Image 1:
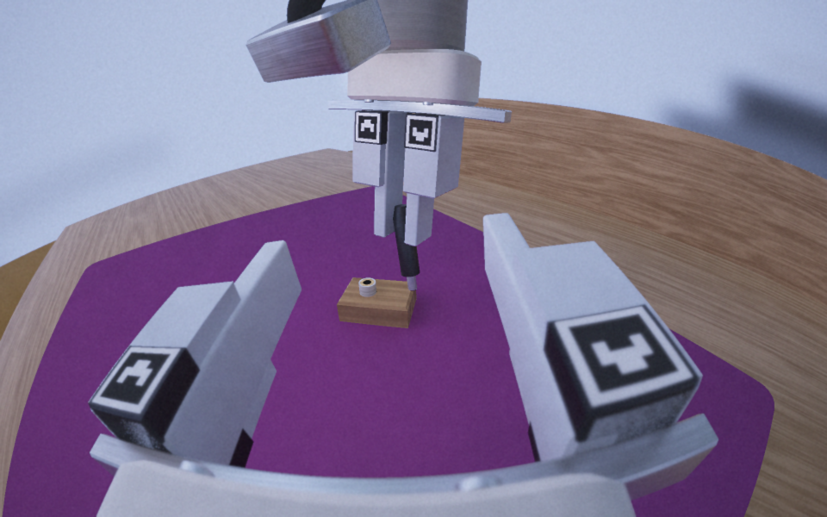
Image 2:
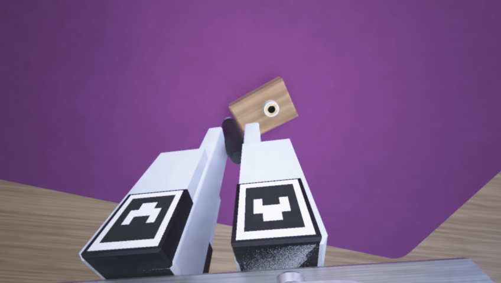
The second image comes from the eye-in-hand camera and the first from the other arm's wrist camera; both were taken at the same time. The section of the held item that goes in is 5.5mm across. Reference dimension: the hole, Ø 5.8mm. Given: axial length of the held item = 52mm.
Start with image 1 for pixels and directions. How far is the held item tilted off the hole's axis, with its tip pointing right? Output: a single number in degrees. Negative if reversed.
5.3
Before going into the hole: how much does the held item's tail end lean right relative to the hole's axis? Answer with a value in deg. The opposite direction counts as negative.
-5.3
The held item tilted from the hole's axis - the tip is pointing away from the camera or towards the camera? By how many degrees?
towards, 8.6°
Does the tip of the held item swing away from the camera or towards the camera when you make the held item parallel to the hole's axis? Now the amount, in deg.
away, 8.6°
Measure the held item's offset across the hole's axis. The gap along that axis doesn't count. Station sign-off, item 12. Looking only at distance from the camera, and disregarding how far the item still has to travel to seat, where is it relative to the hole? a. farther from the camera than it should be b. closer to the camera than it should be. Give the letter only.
b
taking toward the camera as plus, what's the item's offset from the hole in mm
+17.0 mm
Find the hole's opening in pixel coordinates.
[367, 282]
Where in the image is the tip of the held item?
[412, 289]
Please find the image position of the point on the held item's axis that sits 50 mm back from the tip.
[401, 209]
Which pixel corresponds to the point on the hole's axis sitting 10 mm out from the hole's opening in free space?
[365, 269]
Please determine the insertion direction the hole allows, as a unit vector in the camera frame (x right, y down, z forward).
[0.02, 0.88, 0.47]
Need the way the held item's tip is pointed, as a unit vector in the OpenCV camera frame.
[0.13, 0.93, 0.34]
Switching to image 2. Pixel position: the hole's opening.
[271, 109]
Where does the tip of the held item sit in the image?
[228, 120]
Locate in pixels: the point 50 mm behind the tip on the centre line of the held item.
[238, 155]
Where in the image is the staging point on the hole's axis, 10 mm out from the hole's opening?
[273, 113]
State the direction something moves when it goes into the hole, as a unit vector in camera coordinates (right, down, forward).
[-0.04, -0.43, 0.90]
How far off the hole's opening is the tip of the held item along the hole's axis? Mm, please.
3.1 mm
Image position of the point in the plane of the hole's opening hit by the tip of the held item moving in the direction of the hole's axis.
[228, 118]
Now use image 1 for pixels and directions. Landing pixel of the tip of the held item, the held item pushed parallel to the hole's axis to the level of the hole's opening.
[413, 293]
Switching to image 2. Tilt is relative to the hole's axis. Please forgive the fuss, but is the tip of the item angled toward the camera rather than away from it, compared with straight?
Yes
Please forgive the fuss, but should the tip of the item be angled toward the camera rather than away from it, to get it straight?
No
